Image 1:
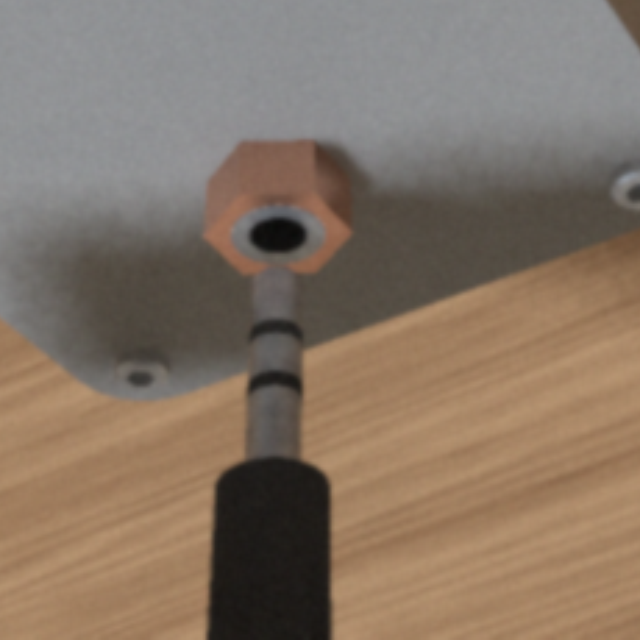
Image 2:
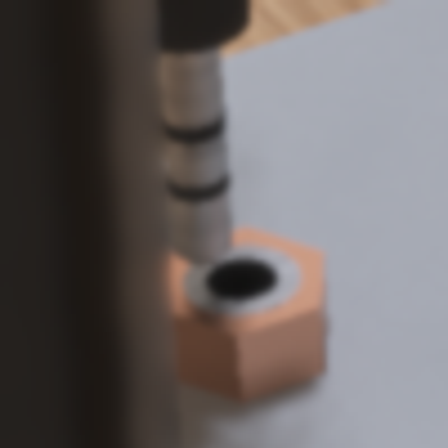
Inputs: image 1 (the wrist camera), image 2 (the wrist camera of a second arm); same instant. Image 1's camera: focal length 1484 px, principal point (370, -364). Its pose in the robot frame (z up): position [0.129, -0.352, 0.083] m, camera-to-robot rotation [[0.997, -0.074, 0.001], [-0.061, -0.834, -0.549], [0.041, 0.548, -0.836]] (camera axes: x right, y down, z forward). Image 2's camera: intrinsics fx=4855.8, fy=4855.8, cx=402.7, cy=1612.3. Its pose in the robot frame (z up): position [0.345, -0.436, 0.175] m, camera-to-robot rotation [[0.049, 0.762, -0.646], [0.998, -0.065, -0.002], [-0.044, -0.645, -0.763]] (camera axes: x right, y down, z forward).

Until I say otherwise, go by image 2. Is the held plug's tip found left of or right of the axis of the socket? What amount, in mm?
Left, 2.0 mm
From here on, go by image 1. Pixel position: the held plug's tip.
(277, 276)
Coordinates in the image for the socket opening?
(278, 235)
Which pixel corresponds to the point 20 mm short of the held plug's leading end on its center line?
(270, 597)
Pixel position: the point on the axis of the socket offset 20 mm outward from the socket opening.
(274, 548)
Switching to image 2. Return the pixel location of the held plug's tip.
(202, 252)
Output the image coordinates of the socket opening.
(241, 280)
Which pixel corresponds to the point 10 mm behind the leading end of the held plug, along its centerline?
(190, 87)
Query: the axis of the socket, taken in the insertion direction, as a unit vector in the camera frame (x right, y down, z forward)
[0.04, 0.64, 0.76]
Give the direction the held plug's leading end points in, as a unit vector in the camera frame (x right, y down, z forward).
[0.03, 0.65, 0.76]
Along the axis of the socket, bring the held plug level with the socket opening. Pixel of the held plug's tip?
(204, 280)
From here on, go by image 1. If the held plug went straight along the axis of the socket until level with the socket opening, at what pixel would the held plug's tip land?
(277, 253)
